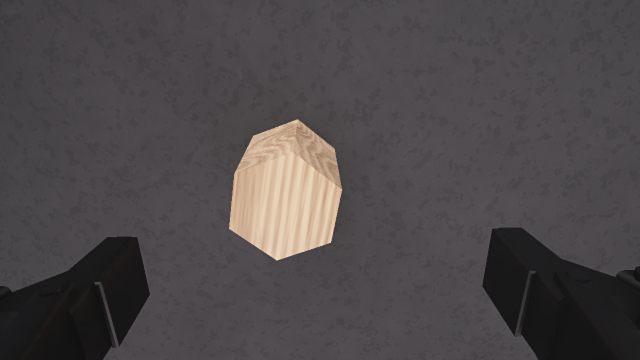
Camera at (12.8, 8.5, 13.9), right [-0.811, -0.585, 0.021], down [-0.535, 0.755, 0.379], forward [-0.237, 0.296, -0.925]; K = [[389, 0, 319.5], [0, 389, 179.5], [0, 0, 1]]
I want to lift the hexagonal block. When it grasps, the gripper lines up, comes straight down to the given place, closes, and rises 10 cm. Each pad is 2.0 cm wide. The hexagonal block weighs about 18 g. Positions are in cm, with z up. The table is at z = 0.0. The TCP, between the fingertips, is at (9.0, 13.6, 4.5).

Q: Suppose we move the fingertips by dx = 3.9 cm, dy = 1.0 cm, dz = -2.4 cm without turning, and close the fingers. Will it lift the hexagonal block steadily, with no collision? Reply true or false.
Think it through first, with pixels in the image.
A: Open fingertips: (50, 185) and (350, 179)
Their height above the table: 2.1 cm
Way in: clear.
The fingers overlap it by 1.8 cm from their tips.
Width at the pads: 3.0 cm
Once gripped, the pads press on it head-on.
Weight: about 18 g
Center of mass: (288, 183), 0.2 cm horizontally from the middle of where it's gripped
The pads can hold that.
Answer: true
